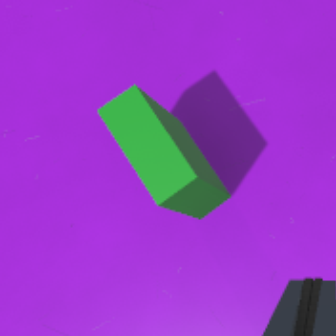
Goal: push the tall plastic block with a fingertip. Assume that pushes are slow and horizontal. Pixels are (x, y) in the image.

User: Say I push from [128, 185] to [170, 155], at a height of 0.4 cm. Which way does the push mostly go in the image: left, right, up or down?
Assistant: right

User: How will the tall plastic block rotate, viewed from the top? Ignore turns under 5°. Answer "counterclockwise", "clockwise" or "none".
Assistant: clockwise
